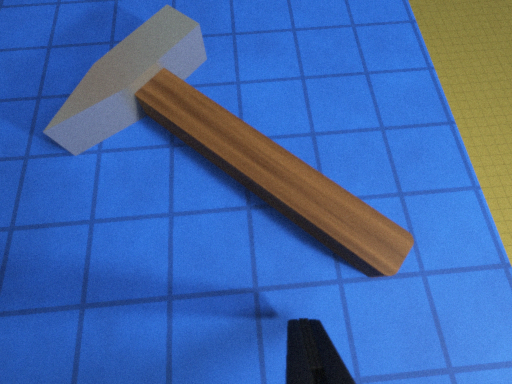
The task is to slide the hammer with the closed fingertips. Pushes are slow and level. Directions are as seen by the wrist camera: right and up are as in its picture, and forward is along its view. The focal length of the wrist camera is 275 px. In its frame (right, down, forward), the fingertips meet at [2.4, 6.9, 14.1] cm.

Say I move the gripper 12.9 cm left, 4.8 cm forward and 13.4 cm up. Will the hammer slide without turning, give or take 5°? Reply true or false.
false

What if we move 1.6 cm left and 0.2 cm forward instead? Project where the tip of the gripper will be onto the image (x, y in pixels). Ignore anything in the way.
[271, 325]

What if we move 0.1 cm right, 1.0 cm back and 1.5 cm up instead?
[308, 305]
